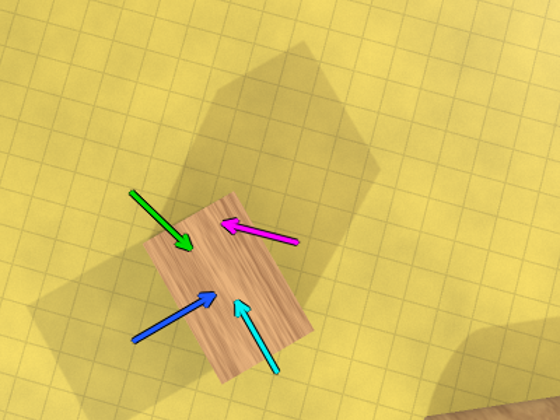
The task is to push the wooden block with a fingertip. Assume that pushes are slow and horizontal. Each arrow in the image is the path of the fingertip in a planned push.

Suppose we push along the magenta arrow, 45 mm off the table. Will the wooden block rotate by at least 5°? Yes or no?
Yes
